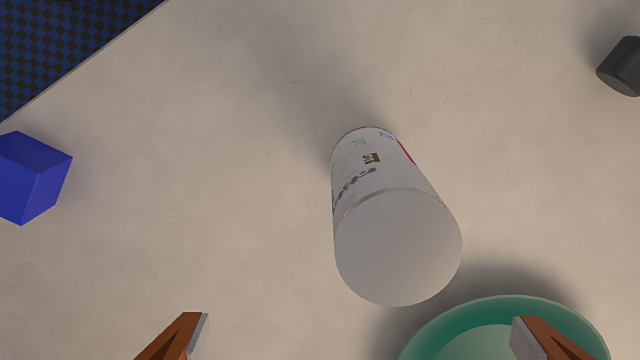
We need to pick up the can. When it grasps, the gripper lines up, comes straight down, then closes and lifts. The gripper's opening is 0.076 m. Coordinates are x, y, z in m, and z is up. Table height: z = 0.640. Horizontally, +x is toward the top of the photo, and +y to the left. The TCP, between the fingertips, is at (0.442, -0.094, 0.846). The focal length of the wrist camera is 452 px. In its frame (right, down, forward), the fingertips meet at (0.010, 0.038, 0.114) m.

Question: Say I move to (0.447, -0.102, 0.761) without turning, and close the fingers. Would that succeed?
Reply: No

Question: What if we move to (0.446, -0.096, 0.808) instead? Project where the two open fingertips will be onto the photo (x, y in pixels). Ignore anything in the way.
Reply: (241, 246) and (472, 248)
